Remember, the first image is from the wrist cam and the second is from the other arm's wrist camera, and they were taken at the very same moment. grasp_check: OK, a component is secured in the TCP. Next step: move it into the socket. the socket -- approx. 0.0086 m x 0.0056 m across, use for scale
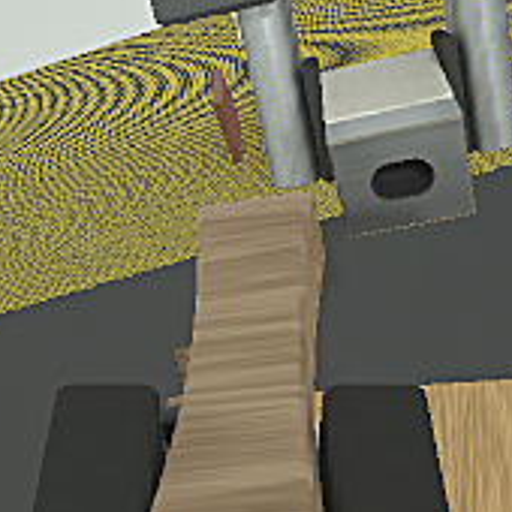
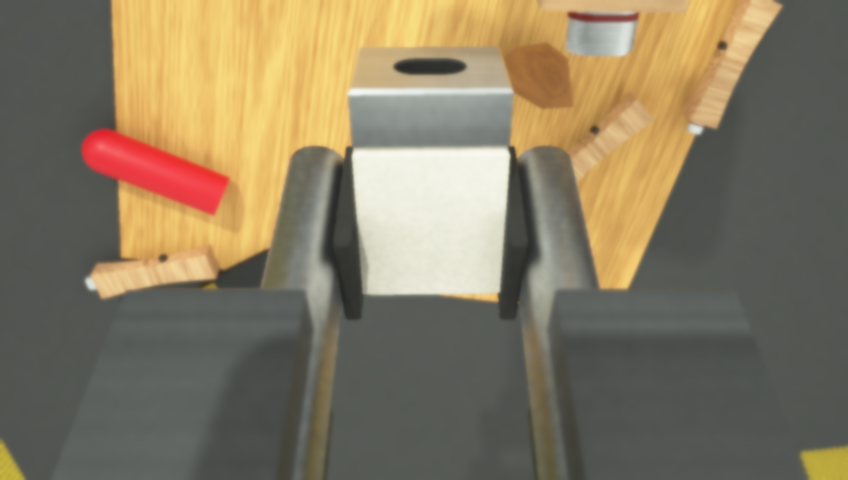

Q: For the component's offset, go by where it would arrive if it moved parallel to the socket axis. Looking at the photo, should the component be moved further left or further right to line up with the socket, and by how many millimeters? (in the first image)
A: Further right, 20 mm
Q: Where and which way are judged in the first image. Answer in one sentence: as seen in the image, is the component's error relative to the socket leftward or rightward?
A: Its error is leftward.
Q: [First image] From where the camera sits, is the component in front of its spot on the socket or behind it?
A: behind
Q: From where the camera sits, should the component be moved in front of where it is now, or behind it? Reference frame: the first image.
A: in front
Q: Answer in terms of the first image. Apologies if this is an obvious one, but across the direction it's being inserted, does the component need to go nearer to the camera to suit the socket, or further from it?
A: nearer
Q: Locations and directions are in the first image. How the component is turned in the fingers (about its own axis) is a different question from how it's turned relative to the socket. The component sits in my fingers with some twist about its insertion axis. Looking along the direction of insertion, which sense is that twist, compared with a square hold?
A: Counterclockwise
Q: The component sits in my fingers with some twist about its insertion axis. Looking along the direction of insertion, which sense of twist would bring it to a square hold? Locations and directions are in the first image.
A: Clockwise
